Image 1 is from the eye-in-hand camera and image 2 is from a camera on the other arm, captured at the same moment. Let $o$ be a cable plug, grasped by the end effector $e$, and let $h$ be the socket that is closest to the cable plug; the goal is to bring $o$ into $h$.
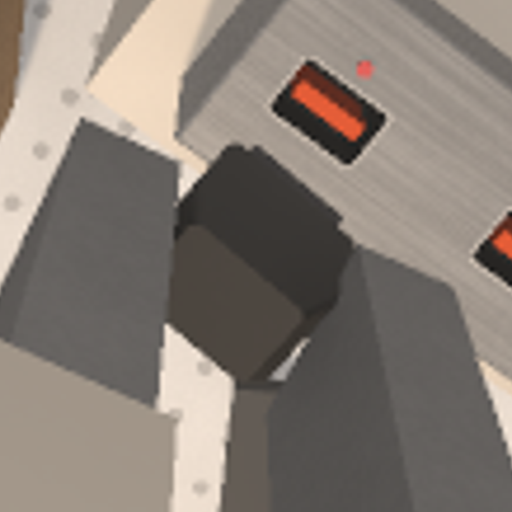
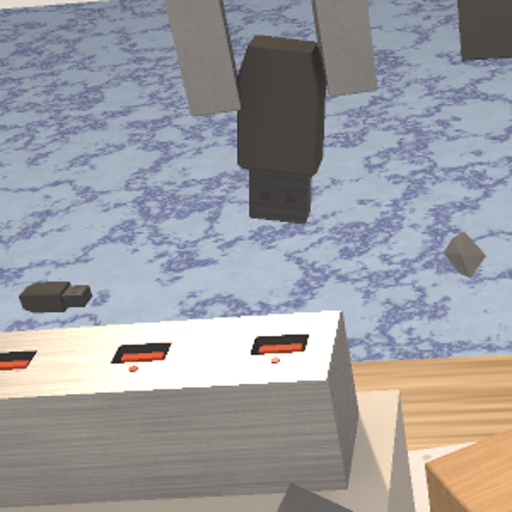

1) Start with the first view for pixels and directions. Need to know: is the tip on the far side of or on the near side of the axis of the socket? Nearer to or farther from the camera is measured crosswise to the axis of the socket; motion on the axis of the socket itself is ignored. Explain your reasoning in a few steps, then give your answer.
The first view: tip at (277, 206), socket at (328, 113)
The second view: tip at (280, 214), socket at (279, 344)
Let g be the gap along the axis, d the offset away from the first view's camera, and s the offset to the right in the first view
s ≈ -6.9 mm
In the first view it looks 8.1 mm out along the axis: 0.28 g + 0.96 d + 0.06 s = 8.1
In the second view it looks 26.2 mm out along the axis: 0.86 g + 0.43 d - 0.26 s = 26.2
Solving: g = 28.0 mm, d = 0.7 mm
So: Far side
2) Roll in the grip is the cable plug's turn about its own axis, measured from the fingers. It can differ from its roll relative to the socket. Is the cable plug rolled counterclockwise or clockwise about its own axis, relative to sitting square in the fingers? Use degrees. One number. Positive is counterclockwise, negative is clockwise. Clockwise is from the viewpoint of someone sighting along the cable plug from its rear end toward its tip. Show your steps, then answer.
Across its tip, its midline runs from (233, 168) to (321, 243)
Square in the fingers, that would run from (226, 179) to (328, 232)
So it's rolled about 13° clockwise
So: -13
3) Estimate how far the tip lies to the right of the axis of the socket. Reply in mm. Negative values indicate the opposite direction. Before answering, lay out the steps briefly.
Tip at (277, 206), socket at (328, 113)
Gap along the axis ≈ 27.8 mm
Pushed straight in, it lands at (271, 128)
Its miss has a component of 59.2 px left
Scale that way ≈ 8.6 px/mm
Offset = 59.2 / 8.6 = 6.9 mm
So: -6.9
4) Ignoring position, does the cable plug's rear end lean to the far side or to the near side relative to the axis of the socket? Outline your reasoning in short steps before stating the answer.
Tip at (277, 206)
30 mm back along its center line: (227, 289)
If it were straight, that would be at (286, 322)
The difference has a component of 38.9 px to the near side
At about 11.07 px/mm, that's 38.9 / 11.07 = 3.5 mm
Its rear end leans asin(3.5 / 30) = 7° that way, so its tip points to the far side
So: Near side
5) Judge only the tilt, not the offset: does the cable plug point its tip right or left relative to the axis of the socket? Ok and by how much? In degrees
8° right
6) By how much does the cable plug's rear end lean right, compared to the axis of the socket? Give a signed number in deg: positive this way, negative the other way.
-8
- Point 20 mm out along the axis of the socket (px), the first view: (339, 164)
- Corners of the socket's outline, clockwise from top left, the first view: (308, 56), (390, 117), (348, 168), (267, 108)
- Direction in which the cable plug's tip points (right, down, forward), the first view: [0.14, -0.09, 0.99]
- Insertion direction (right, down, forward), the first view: [-0.02, -0.19, 0.98]
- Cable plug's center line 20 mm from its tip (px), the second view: (281, 119)
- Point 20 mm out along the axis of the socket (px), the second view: (262, 262)
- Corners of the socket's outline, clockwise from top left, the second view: (255, 336), (309, 333), (305, 352), (249, 355)
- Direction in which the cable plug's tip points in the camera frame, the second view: [-0.10, 0.82, 0.56]
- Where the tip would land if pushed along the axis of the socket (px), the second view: (302, 330)
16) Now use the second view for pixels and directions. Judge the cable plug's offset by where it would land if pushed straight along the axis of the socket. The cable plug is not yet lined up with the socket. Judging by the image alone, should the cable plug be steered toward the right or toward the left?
Toward the left
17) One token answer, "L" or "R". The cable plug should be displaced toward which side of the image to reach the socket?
L
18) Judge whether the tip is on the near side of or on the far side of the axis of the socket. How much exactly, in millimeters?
4.4 mm to the far side
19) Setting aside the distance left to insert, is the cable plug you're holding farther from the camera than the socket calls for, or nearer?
Farther
